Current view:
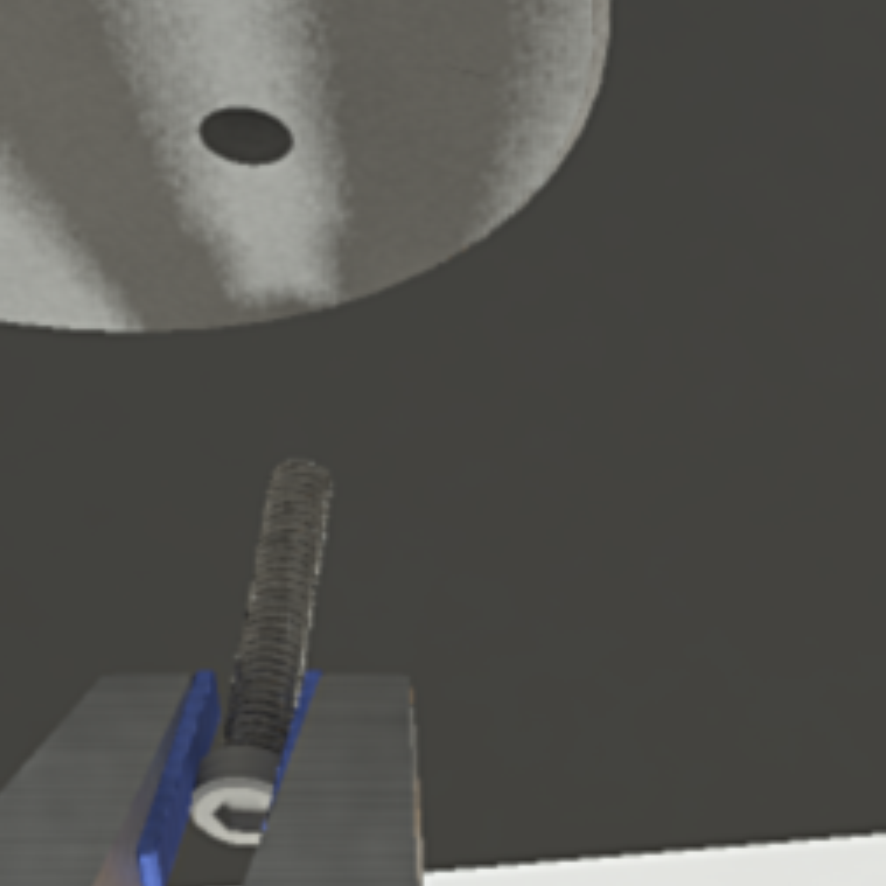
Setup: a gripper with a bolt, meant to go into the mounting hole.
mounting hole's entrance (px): (246, 136)
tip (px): (302, 479)
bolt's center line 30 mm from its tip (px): (251, 770)
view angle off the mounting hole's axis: 52°
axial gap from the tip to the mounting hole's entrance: 7 mm
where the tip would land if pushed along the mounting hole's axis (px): (309, 408)
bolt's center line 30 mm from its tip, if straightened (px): (267, 822)
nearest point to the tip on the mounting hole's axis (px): (236, 216)
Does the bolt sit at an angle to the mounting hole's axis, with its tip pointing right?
yes
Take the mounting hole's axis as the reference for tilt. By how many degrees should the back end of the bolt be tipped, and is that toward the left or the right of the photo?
3°, toward the right.
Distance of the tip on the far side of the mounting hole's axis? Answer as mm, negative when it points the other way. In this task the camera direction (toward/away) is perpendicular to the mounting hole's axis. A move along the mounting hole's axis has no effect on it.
35
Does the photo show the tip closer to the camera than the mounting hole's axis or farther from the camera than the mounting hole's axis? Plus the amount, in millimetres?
farther, 35 mm
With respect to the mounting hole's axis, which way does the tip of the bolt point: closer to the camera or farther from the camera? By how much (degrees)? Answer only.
farther, 14°
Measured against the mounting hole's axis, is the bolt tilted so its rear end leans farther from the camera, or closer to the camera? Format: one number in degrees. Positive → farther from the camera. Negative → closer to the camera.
-14
